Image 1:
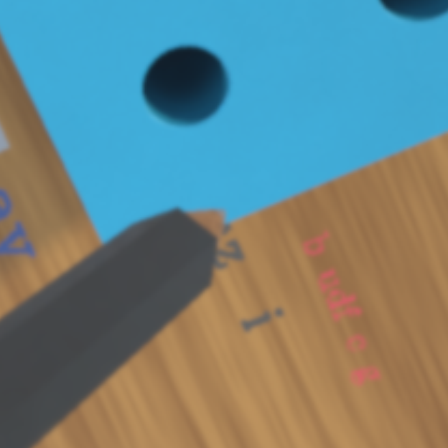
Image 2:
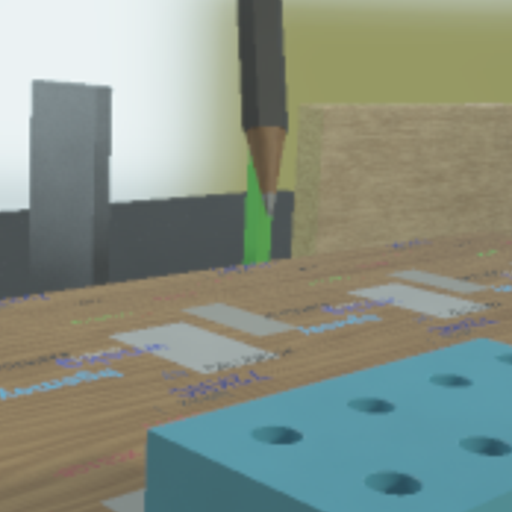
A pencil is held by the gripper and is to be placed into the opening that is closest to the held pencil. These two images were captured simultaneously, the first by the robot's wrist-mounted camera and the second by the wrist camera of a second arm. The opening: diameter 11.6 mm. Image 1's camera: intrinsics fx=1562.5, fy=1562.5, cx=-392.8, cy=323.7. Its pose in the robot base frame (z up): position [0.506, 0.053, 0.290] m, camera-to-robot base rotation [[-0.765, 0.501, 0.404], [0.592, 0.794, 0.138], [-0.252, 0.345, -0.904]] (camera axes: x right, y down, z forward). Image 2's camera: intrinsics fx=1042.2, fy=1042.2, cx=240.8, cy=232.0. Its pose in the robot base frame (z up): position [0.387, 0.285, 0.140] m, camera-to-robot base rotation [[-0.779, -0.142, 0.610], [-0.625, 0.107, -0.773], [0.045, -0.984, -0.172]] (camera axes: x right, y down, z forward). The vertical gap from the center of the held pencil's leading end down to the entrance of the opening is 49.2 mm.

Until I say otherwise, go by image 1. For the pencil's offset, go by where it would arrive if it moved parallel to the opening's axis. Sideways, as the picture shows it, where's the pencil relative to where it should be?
Too far right
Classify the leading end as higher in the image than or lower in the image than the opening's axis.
Lower
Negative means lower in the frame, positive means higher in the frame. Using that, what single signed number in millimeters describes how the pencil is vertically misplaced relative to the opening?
-4.4 mm
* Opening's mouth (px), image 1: (185, 86)
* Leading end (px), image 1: (221, 213)
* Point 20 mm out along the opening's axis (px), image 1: (197, 118)
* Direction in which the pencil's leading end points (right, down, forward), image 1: [0.59, -0.29, 0.76]
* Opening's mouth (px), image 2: (276, 434)
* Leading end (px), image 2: (269, 216)
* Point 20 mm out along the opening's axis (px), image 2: (281, 347)
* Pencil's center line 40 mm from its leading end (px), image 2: (261, 37)
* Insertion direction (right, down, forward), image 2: [-0.04, 0.98, 0.17]
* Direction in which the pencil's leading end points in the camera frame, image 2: [0.04, 0.98, -0.19]
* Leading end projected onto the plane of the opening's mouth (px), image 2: (258, 436)
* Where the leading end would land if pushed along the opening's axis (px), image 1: (186, 117)
